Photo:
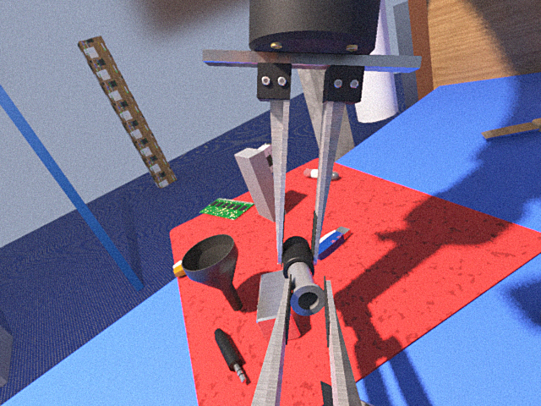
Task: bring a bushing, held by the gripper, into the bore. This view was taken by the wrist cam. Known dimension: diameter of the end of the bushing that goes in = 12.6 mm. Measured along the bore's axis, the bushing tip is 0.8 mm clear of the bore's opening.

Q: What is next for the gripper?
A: Tilt the bushing's rear end 6 deg to the left, pivoting on its tip. Then push it straight in.
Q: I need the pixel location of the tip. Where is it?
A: (298, 272)
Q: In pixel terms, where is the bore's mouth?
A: (298, 271)
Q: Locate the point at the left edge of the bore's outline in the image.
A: (286, 273)
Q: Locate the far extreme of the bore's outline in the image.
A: (300, 282)
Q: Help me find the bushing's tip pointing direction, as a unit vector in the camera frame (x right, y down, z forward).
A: [-0.08, -0.31, 0.95]
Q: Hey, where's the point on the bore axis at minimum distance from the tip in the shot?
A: (299, 272)
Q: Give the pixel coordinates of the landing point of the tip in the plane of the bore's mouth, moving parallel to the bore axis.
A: (298, 271)
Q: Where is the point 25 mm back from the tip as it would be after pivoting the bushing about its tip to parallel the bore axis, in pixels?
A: (302, 300)
